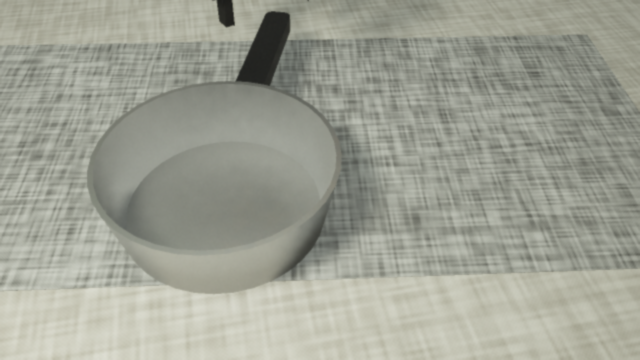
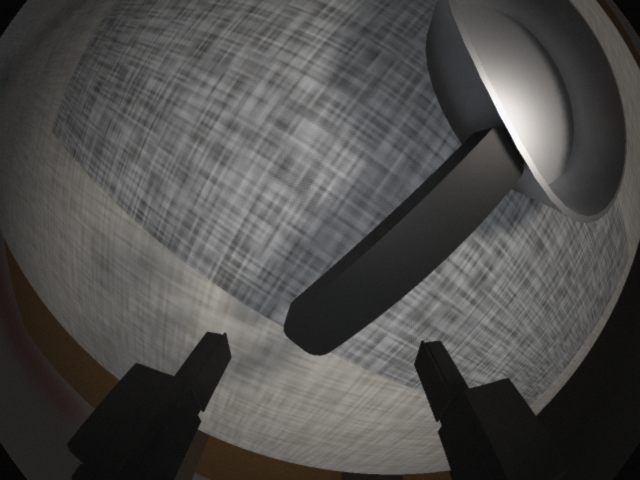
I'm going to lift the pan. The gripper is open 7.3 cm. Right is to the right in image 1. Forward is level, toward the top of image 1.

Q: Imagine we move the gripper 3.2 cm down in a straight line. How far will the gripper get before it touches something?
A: All the way
